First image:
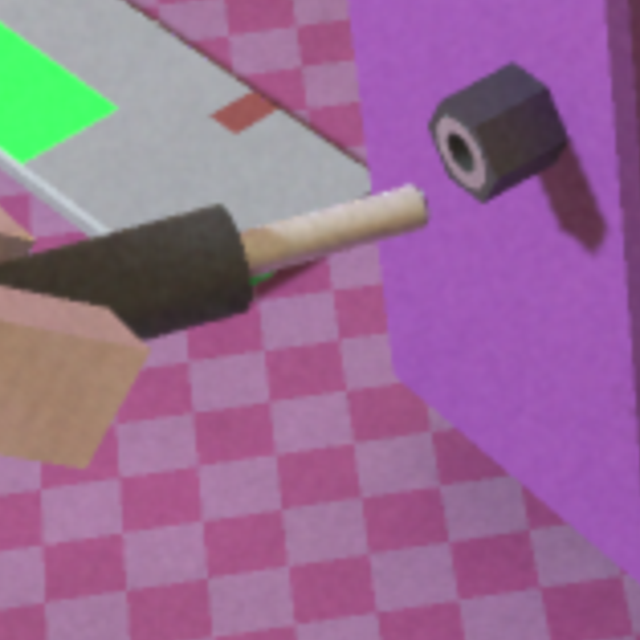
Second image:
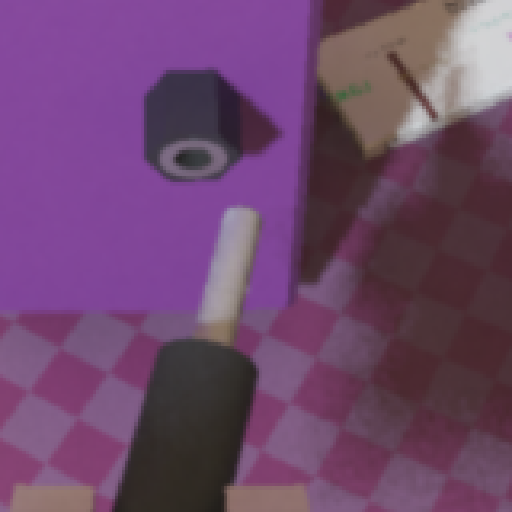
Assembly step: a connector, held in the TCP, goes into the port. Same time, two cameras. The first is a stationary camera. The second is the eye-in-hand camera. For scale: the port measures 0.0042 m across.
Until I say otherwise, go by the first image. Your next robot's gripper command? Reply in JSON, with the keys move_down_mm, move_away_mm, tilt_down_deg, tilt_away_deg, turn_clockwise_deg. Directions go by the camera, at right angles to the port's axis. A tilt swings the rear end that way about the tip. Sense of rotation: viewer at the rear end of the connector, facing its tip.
{"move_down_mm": -2.5, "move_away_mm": 4.6, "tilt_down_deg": 13, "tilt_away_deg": -6, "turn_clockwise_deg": 0}
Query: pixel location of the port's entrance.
(461, 152)
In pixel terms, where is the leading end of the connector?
(423, 205)
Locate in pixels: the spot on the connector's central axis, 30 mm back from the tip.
(99, 294)
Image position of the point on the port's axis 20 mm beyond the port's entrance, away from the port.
(279, 252)
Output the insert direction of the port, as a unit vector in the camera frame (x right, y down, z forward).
[0.78, -0.38, 0.49]
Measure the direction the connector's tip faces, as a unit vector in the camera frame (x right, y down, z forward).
[0.91, -0.20, 0.37]
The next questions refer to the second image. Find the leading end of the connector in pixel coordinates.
(244, 214)
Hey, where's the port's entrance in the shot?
(193, 158)
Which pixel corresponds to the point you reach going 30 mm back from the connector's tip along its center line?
(178, 479)
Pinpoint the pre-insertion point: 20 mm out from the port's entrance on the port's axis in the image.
(196, 329)
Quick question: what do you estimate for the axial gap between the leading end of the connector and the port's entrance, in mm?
7.9 mm
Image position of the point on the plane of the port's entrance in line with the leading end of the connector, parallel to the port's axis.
(241, 149)
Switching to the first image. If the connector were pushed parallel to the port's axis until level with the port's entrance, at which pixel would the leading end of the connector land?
(494, 166)
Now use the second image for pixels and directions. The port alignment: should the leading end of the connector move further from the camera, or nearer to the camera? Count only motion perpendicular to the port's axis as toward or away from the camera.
Further
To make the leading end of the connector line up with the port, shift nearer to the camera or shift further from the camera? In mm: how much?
Further, 1.4 mm
